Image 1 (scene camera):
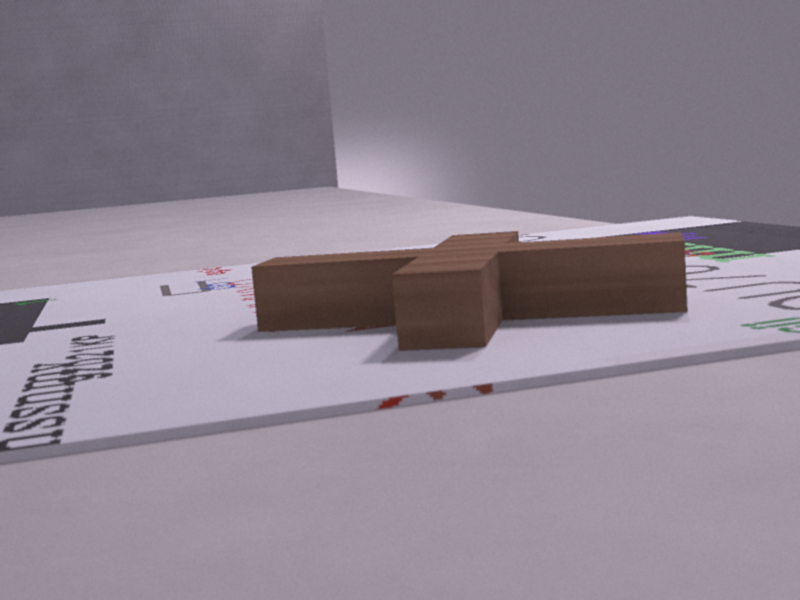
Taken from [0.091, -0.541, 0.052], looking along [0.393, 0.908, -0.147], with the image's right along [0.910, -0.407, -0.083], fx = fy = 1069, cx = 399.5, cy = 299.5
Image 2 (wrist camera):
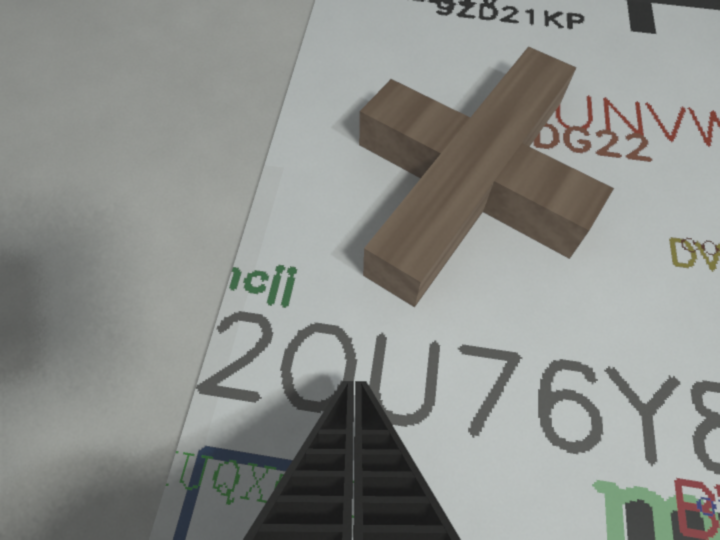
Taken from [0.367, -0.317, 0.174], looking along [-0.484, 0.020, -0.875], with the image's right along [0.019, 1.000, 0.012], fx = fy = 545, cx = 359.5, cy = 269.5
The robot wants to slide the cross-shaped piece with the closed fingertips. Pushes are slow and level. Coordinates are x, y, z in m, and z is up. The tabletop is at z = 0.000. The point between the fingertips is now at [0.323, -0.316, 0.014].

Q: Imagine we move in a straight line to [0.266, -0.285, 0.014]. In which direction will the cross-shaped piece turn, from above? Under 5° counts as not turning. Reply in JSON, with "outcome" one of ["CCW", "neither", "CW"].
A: {"outcome": "neither"}

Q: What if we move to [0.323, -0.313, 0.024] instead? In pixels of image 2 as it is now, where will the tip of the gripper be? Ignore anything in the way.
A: [366, 393]
